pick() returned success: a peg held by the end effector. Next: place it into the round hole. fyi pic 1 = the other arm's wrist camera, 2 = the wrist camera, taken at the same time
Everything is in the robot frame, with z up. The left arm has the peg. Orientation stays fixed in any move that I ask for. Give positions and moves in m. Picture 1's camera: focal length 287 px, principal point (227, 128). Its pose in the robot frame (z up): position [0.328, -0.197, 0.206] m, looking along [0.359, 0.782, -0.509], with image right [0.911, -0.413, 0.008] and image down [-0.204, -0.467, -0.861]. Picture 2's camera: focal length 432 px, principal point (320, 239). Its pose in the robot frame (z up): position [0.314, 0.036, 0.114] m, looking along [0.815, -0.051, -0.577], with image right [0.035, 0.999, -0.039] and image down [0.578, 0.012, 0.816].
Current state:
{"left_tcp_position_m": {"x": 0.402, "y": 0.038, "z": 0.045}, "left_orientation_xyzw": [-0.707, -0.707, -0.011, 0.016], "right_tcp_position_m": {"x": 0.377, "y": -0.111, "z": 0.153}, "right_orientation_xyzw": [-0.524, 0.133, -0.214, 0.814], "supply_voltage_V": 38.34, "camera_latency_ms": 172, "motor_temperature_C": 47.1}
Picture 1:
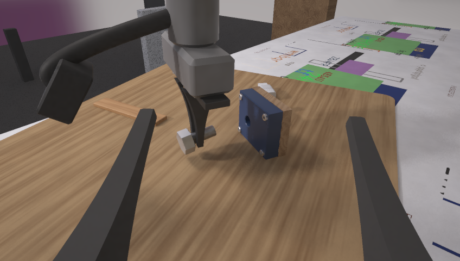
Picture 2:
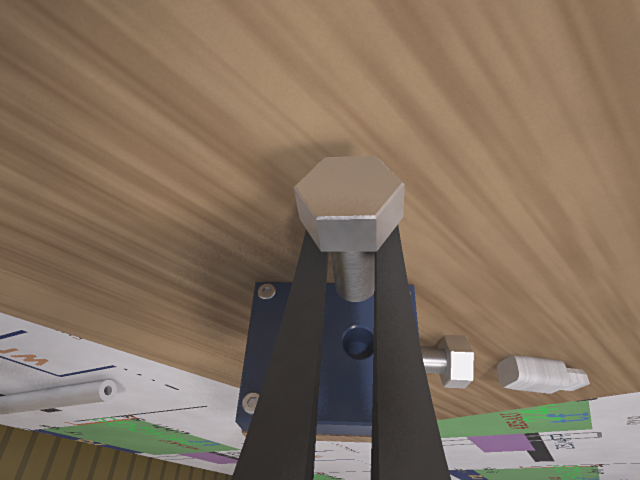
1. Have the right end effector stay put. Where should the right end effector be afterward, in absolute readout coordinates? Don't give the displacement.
{"x": 0.377, "y": -0.111, "z": 0.153}
